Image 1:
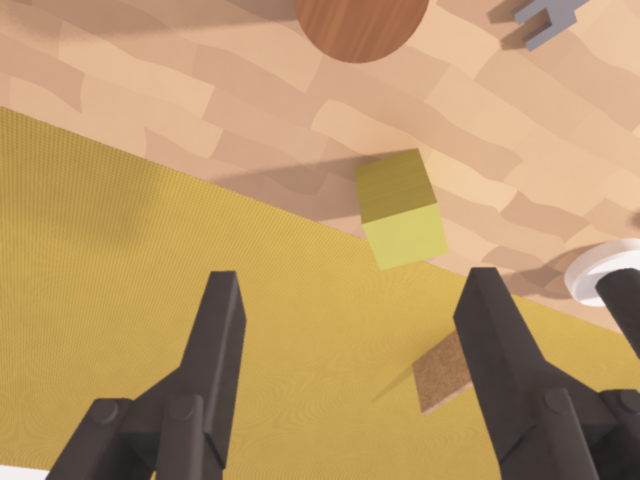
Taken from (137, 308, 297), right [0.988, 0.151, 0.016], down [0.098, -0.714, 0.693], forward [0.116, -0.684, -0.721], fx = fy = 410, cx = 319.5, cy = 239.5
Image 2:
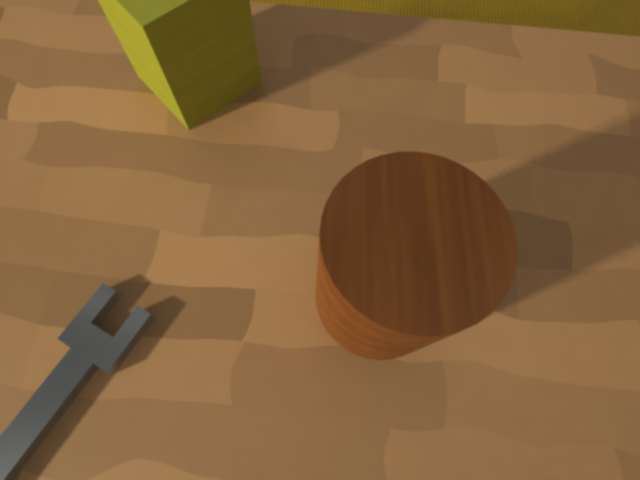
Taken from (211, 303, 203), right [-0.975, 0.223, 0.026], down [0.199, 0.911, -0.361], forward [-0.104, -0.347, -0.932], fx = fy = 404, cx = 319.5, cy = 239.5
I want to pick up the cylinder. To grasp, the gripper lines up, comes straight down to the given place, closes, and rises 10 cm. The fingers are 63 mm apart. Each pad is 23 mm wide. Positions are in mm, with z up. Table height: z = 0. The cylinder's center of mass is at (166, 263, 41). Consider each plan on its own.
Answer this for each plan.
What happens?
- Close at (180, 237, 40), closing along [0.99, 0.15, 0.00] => A finger hits the cylinder on the way in.
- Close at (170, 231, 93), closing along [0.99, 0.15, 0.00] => The fingers miss it, and close on air.
